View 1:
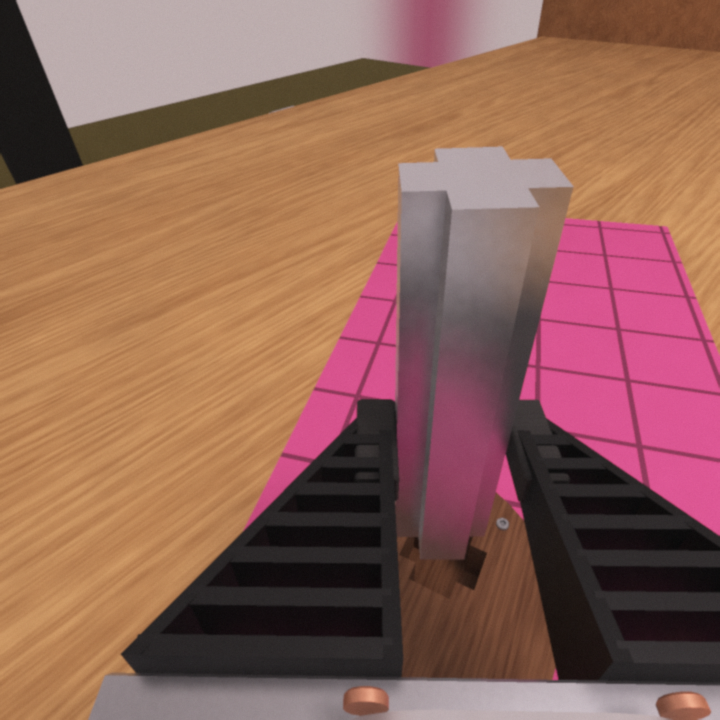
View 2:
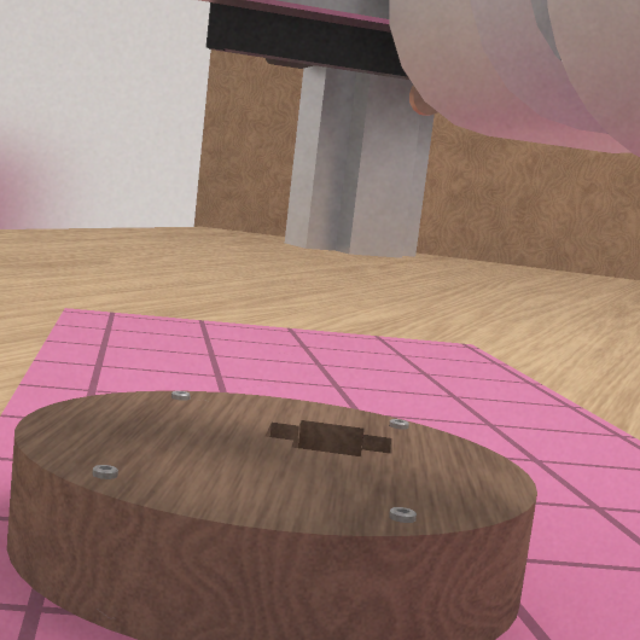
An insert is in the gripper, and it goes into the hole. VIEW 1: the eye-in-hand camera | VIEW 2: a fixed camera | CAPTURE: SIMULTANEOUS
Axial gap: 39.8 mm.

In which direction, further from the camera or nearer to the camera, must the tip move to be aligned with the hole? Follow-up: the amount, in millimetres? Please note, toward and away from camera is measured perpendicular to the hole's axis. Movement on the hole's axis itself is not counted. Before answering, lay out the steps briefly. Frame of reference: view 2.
View 2: tip at (349, 249), hole at (329, 437)
View 1: tip at (437, 517), hole at (443, 553)
Let g be the gap along the axis, d the offset away from view 2's camera, and s the offset to the right in view 2
s ≈ -0.5 mm
In view 2 it looks 36.0 mm out along the axis: 0.97 g + 0.23 d = 36.0
In view 1 it looks 8.4 mm out along the axis: 0.47 g + 0.87 d - 0.17 s = 8.4
Solving: g = 40.0 mm, d = -12.0 mm
Final answer: further, 12.0 mm
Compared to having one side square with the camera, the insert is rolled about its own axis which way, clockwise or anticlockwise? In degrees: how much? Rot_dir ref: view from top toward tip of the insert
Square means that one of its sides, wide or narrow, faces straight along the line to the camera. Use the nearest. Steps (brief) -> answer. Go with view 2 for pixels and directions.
Across its tip, its midline runs from (294, 245) to (402, 253)
Square to the camera, that would run from (290, 243) to (409, 256)
So it's rolled about 25° anticlockwise
Final answer: anticlockwise, 25°
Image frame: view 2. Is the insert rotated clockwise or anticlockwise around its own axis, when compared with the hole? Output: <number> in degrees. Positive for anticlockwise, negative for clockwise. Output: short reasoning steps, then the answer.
Across its tip, its midline runs from (294, 245) to (402, 253)
Matched to the hole, that would run from (290, 243) to (409, 256)
So it's rolled about 27° anticlockwise
Final answer: 27
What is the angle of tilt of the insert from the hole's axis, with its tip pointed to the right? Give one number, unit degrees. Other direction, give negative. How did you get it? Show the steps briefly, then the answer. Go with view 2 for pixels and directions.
Tip at (349, 249)
20 mm back along its center line: (362, 143)
If it were straight, that would be at (362, 143)
The difference has a component of 0.0 px to the right
At about 5.37 px/mm, that's 0.0 / 5.37 = 0.0 mm
Its top leans asin(0.0 / 20) = 0° that way
Final answer: 0
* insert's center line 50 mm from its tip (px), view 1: (454, 379)
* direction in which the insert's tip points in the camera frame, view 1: [0.04, 0.75, 0.66]
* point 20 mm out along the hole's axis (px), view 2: (340, 343)
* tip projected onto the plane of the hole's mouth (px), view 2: (325, 450)
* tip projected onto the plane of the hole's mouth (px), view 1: (429, 585)
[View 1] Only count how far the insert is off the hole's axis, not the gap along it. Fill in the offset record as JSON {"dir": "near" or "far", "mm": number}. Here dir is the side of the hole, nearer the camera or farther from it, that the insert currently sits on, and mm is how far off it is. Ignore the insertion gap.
{"dir": "near", "mm": 11.5}
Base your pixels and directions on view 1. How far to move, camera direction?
11.5 mm away from the camera.
